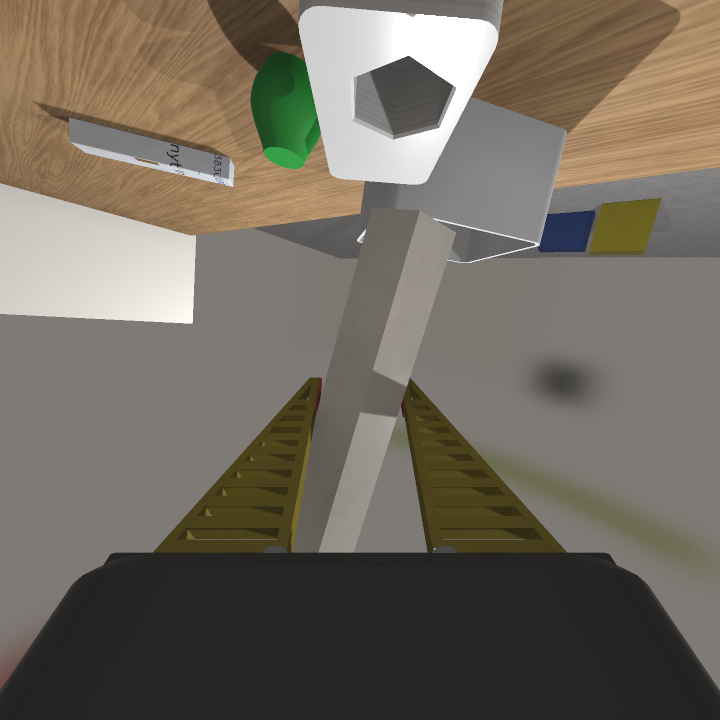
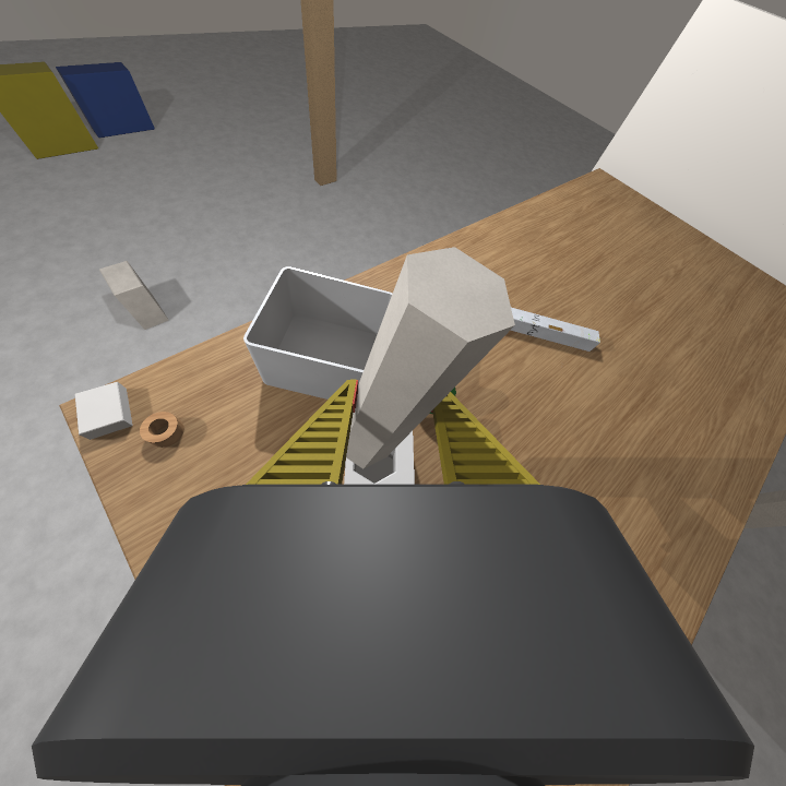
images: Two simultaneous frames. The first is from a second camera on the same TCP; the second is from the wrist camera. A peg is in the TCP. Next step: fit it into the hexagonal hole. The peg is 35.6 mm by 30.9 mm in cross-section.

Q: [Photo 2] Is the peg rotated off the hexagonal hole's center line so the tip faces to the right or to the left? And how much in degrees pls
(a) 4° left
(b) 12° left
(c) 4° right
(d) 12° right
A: b

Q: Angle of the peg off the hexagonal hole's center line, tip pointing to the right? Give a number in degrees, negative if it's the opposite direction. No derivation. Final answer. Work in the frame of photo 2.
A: -12
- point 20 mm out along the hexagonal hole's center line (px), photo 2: [375, 451]
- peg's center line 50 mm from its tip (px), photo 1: [373, 352]
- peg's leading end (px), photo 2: [364, 442]
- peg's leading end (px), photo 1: [409, 227]
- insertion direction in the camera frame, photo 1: [0.07, -0.98, -0.17]
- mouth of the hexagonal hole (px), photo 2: [375, 459]
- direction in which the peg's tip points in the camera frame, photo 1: [0.27, -0.95, -0.16]
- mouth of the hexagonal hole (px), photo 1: [399, 105]
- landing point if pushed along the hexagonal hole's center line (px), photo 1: [421, 107]
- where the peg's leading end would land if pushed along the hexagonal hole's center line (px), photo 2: [365, 458]

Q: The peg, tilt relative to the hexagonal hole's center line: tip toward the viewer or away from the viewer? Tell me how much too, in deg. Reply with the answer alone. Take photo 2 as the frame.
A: away, 1°
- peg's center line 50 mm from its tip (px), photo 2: [382, 413]
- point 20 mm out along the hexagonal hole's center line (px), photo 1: [394, 167]
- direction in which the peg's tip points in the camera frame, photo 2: [-0.27, 0.44, 0.85]

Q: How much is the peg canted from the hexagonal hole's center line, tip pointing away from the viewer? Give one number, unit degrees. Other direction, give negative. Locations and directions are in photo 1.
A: 2
